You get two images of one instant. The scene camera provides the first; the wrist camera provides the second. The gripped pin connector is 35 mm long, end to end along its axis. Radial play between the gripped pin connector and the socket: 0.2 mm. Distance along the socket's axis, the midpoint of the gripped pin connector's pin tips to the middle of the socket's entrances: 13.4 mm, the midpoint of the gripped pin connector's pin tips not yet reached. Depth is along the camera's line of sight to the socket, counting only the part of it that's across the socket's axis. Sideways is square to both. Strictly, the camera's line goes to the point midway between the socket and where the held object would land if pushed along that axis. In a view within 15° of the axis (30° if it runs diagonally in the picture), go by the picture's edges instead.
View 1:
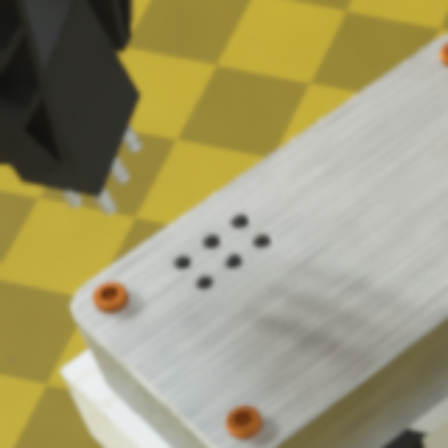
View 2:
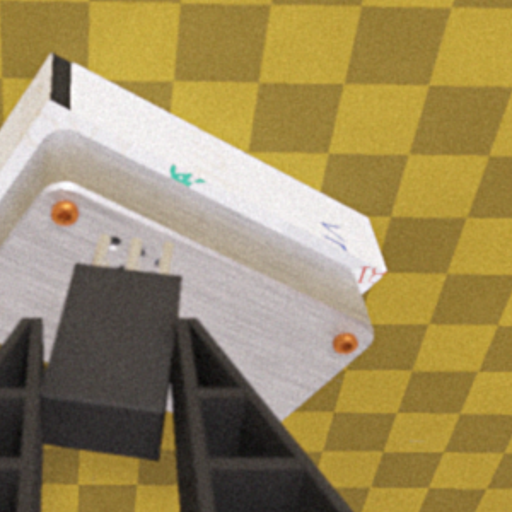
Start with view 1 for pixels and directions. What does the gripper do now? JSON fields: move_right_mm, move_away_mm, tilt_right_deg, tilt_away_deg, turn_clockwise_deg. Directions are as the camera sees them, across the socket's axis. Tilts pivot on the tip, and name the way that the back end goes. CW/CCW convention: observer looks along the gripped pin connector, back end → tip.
{"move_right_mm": 11.1, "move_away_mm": -8.7, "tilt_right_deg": 5, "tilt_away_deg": 8, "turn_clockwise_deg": 31}
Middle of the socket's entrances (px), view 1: (222, 250)
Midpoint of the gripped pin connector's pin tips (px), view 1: (104, 173)
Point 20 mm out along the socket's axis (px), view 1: (188, 159)
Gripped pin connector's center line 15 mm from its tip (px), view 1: (68, 117)
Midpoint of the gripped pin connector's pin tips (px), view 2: (135, 254)
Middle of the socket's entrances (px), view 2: (130, 262)
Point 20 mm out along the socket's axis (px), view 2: (134, 344)
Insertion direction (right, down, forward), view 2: [0.00, -0.64, 0.77]
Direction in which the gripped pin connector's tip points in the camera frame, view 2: [0.17, -0.64, 0.74]
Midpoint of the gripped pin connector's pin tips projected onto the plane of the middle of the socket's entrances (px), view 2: (132, 201)
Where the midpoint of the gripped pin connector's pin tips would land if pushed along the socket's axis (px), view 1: (129, 233)

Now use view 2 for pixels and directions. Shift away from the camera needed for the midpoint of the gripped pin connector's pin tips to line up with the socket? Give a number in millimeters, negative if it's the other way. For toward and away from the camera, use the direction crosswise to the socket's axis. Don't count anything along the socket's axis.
14.1
